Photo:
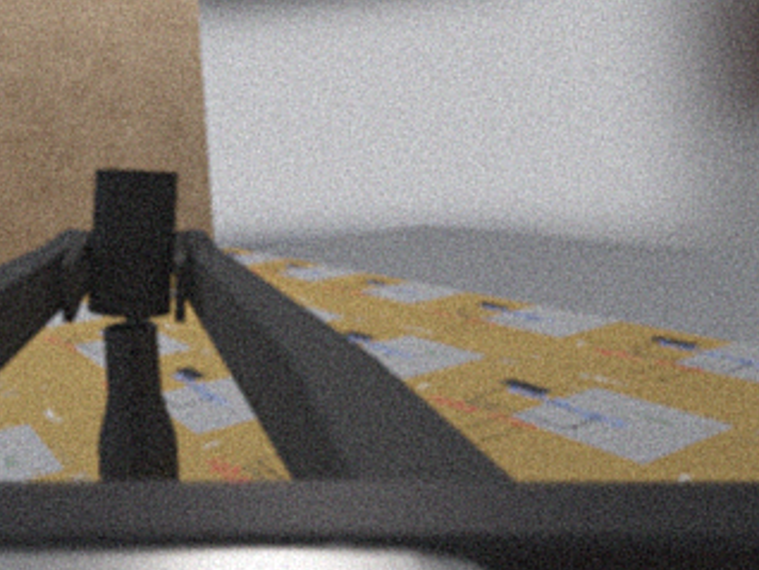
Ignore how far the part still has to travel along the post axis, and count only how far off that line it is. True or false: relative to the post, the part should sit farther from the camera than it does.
True

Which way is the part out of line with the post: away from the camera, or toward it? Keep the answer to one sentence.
It is out of line toward the camera.

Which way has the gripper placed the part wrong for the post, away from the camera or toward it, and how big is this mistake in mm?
Toward the camera, 7 mm.

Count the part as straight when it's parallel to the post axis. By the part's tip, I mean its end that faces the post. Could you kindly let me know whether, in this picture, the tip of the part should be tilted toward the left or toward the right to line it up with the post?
The tip should be tilted toward the right.

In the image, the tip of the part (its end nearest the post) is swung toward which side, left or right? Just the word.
left
